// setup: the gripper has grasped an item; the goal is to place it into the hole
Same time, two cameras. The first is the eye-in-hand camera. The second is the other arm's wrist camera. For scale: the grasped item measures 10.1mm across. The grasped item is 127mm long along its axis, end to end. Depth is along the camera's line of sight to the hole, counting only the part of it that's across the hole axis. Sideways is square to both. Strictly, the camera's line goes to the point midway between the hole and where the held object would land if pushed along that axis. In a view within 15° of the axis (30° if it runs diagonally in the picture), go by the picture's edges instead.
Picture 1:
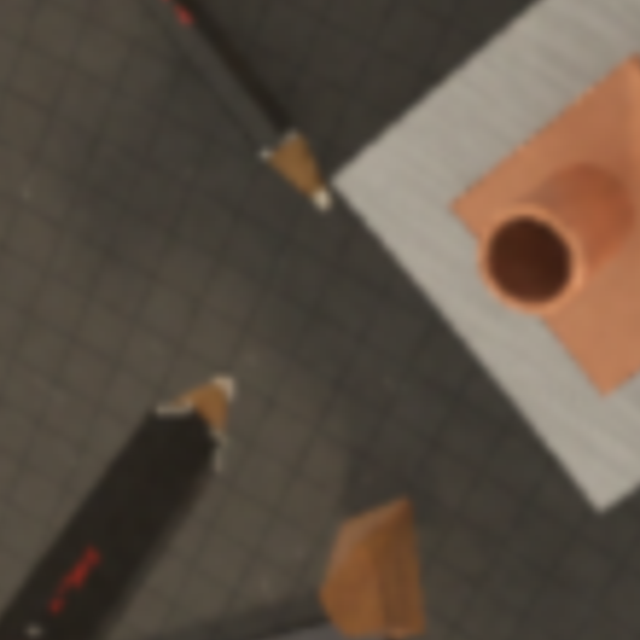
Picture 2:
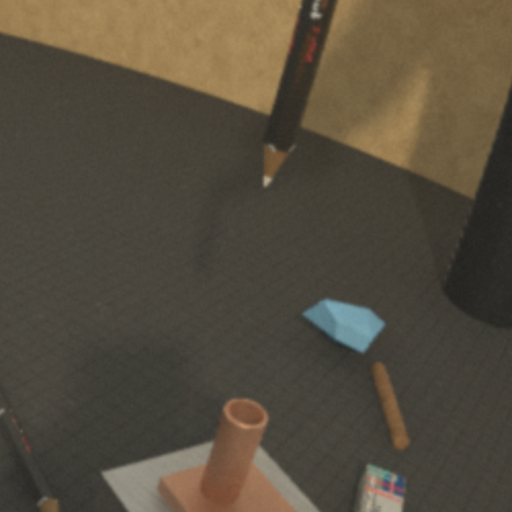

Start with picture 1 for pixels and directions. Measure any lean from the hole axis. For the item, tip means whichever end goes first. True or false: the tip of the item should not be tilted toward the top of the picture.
True

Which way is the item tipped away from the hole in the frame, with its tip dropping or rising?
rising

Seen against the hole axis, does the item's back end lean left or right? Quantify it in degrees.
Right, 5 degrees

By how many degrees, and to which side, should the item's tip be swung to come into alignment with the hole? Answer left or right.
5 degrees, right

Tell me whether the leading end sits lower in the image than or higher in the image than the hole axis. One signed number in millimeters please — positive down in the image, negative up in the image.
-1.0

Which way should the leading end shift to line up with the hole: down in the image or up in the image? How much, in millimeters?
Down, 1.0 mm
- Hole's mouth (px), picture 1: (528, 260)
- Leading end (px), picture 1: (225, 379)
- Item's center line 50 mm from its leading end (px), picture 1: (63, 614)
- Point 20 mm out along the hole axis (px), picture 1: (494, 290)
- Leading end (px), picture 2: (265, 185)
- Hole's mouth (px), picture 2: (246, 412)
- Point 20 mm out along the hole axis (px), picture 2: (260, 368)
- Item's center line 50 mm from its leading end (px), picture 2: (308, 40)
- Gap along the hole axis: 84.2 mm
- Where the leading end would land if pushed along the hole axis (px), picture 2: (209, 397)
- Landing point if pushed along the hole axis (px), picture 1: (436, 231)
